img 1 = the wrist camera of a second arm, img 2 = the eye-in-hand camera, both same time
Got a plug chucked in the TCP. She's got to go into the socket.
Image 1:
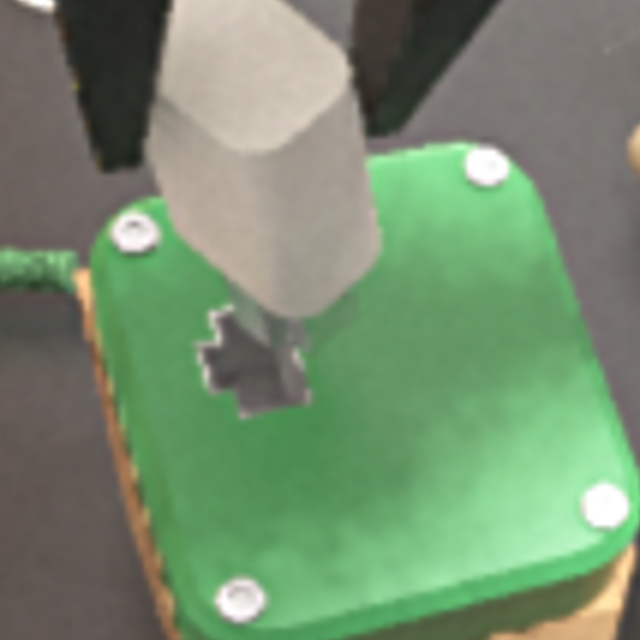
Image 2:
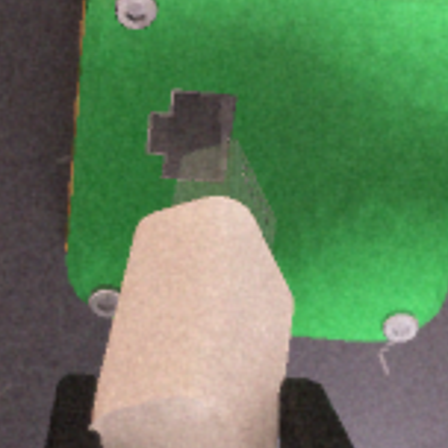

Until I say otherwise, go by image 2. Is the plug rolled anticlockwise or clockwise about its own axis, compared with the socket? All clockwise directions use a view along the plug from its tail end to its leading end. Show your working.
Across its leading end, its midline runs from (194, 197) to (266, 176)
Matched to the socket, that would run from (191, 180) to (269, 193)
So it's rolled about 30° anticlockwise
So: anticlockwise
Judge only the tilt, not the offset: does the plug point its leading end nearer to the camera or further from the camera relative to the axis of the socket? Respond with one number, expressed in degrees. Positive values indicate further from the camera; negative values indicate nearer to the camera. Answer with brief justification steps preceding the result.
Leading end at (230, 186)
30 mm back along its center line: (199, 360)
If it were straight, that would be at (235, 368)
The difference has a component of 6.1 px nearer to the camera
At about 7.37 px/mm, that's 6.1 / 7.37 = 0.8 mm
Its tail end leans asin(0.8 / 30) = 2° that way, so its leading end points further from the camera
So: 2
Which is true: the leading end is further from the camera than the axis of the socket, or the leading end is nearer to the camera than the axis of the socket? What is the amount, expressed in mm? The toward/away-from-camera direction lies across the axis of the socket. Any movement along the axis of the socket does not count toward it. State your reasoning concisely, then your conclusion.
Image 2: leading end at (230, 186), socket at (198, 137)
Image 1: leading end at (294, 300), socket at (261, 357)
Let g be the gap along the axis, d the offset away from image 2's camera, and s the offset to the right in image 2
s ≈ 3.6 mm
In image 2 it looks 5.5 mm out along the axis: 0.57 g + 0.82 d - 0.01 s = 5.5
In image 1 it looks 5.7 mm out along the axis: 0.43 g - 0.84 d + 0.34 s = 5.7
Solving: g = 10.0 mm, d = -0.2 mm
So: 0.2 mm nearer
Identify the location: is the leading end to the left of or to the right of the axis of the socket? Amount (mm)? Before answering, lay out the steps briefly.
Leading end at (230, 186), socket at (198, 137)
Gap along the axis ≈ 10.1 mm
Pushed straight in, it lands at (229, 135)
Its miss has a component of 30.7 px to the right
Scale that way ≈ 8.6 px/mm
Offset = 30.7 / 8.6 = 3.6 mm
So: 3.6 mm right
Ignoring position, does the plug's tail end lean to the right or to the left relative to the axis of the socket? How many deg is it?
7° left
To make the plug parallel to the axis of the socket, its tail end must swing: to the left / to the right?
right
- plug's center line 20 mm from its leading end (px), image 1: (270, 205)
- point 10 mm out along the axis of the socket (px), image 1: (261, 314)
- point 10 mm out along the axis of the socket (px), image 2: (198, 188)
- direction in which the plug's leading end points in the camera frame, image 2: [0.13, -0.69, 0.72]
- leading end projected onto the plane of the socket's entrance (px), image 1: (293, 344)
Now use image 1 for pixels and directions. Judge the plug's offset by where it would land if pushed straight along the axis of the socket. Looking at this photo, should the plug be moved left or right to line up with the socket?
It should be moved left.
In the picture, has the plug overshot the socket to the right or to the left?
It has overshot to the right.
